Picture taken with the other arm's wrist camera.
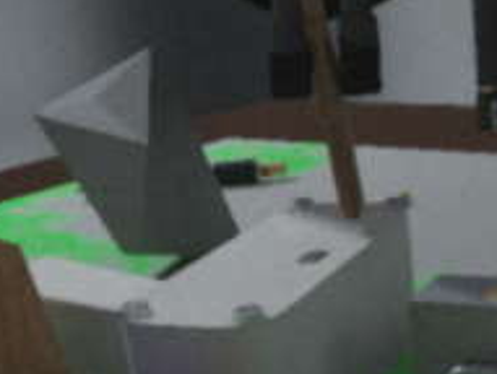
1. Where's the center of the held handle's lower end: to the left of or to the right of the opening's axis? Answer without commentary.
Right
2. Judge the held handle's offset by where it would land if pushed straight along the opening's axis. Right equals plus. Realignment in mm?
-11.5 mm
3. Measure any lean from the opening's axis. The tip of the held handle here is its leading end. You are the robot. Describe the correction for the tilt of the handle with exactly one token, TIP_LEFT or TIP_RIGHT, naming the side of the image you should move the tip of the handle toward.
TIP_LEFT
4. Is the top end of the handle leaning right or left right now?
Left
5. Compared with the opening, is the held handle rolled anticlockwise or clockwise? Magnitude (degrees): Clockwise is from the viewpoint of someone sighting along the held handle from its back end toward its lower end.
Unclear from this view: probably between 14.0° clockwise and 18.0° anticlockwise. I'd look again from closer, or from another side.
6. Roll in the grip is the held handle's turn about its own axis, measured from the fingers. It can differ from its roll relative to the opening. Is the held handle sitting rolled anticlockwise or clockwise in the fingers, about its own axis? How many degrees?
Hard to tell from this view: probably between 40.0° clockwise and 8.0° clockwise. I'd look again from closer, or from another side.
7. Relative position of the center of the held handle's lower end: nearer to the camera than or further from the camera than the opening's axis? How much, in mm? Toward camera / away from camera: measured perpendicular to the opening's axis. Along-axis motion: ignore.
Can't tell exactly from this view: somewhere between 18.0 mm further and 28.0 mm further. A closer look or another angle would help.
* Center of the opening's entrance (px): [312, 257]
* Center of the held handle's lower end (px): [354, 217]
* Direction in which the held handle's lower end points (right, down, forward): [0.19, 0.92, 0.35]
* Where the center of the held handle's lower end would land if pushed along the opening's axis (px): [355, 229]
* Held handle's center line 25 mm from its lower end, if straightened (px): [344, 120]
